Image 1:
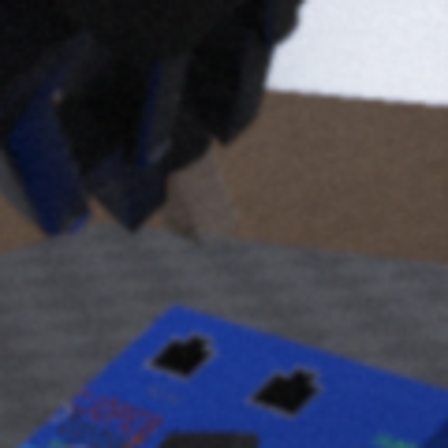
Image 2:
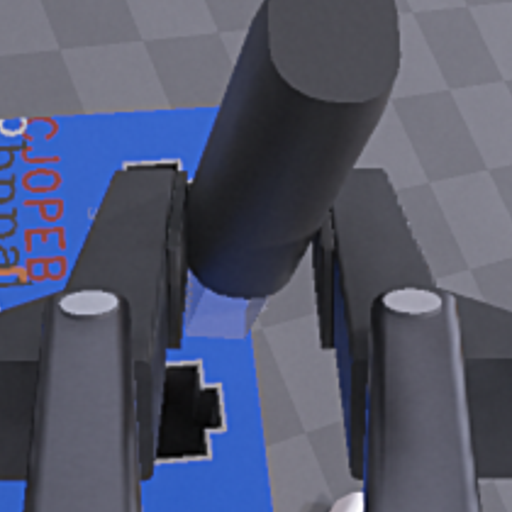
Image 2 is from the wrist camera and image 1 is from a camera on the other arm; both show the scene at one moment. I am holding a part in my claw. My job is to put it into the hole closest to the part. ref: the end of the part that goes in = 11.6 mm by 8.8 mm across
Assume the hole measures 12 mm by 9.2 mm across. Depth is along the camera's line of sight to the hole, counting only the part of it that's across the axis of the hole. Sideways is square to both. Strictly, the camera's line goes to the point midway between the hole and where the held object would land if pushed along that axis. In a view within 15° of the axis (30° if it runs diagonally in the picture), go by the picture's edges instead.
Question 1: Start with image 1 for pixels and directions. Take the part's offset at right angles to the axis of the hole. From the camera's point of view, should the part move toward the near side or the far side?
Toward the near side.
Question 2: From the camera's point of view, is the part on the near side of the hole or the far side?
The far side.
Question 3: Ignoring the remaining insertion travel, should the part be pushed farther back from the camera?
No.
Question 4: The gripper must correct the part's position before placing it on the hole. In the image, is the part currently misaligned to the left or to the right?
To the right
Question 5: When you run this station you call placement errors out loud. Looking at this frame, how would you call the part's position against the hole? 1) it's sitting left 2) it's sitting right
2
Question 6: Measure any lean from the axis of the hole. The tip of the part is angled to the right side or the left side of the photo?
It is angled to the left side.
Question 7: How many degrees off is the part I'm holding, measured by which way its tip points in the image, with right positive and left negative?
-6°
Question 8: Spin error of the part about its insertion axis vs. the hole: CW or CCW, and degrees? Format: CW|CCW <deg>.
CW 6
